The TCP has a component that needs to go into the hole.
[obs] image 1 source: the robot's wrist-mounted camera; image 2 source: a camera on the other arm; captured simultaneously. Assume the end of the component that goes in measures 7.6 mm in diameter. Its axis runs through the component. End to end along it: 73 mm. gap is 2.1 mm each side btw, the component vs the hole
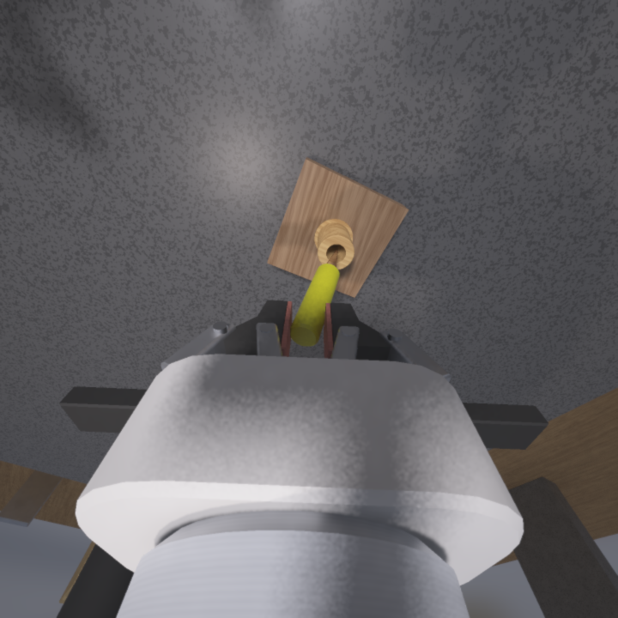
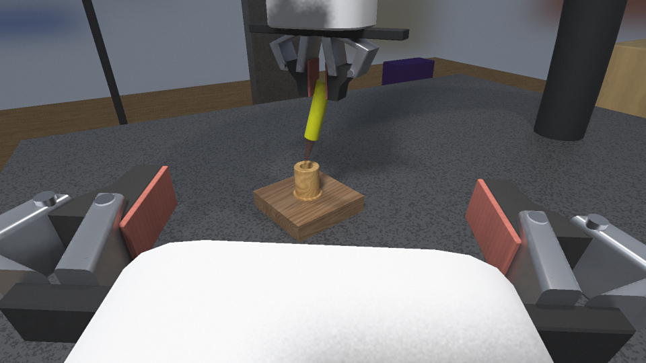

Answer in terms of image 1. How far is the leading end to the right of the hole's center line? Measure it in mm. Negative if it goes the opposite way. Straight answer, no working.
1
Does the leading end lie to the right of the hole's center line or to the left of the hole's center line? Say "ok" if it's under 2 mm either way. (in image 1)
ok
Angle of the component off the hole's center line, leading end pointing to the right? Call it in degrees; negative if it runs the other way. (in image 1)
14
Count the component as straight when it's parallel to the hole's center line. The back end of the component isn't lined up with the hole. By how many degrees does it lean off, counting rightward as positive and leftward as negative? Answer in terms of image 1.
-14°
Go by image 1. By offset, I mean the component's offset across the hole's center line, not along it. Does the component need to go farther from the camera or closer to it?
Farther from the camera, by 2 mm.
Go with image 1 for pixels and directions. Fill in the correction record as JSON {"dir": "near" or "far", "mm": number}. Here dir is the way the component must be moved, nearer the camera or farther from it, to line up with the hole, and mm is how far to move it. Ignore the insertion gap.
{"dir": "far", "mm": 2}
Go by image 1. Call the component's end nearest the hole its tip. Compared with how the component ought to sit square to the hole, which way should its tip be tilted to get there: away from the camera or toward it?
Away from the camera
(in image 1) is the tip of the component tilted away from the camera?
no
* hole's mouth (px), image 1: (336, 253)
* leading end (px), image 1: (336, 251)
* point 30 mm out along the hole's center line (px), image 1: (339, 276)
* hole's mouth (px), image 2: (306, 166)
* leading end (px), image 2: (304, 164)
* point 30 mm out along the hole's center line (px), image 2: (305, 133)
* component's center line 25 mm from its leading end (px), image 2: (311, 138)
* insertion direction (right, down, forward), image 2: [0.01, 0.88, 0.48]
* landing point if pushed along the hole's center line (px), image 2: (305, 167)
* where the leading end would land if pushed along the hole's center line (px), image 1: (336, 249)
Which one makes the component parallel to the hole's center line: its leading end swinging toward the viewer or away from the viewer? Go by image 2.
toward
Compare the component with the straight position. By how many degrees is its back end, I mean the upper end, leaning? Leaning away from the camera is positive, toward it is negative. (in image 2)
-3°
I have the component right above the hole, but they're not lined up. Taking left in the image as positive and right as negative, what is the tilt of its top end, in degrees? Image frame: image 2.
-14°
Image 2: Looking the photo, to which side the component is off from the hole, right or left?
Left
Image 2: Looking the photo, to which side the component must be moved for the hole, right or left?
Right
